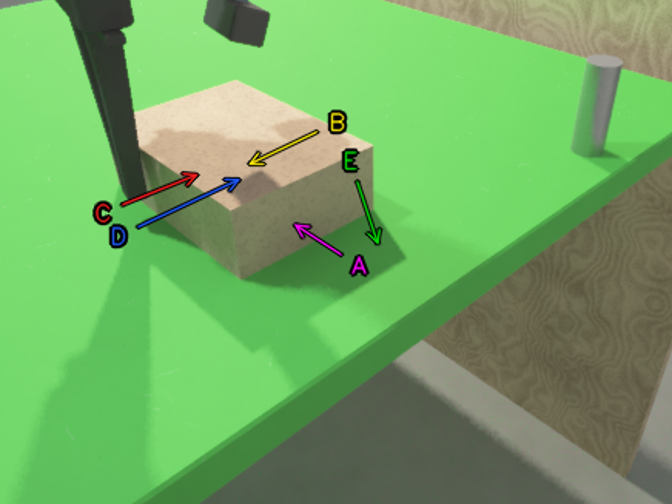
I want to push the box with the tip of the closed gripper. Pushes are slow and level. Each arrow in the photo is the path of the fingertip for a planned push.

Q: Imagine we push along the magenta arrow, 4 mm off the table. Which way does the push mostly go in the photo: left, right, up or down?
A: left

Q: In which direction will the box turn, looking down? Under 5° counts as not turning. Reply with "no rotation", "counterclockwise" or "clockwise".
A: no rotation
